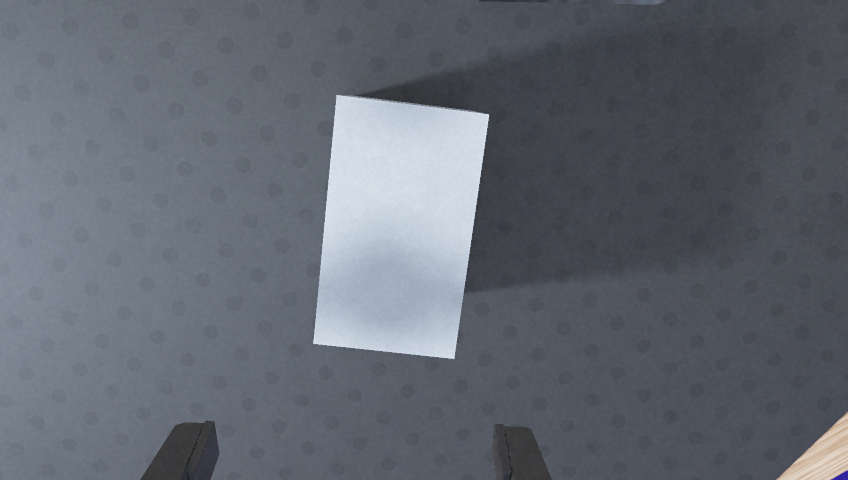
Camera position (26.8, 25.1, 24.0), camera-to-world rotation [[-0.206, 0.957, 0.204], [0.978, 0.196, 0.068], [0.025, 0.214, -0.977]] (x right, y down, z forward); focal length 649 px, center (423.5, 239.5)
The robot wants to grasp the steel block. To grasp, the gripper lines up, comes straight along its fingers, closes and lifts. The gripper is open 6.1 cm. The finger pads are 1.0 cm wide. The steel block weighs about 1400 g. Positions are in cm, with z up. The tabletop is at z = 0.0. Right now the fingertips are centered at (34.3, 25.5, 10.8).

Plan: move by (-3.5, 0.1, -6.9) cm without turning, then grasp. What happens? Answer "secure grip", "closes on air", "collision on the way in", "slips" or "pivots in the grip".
secure grip

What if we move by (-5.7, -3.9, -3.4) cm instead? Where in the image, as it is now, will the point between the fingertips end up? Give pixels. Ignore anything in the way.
(256, 140)
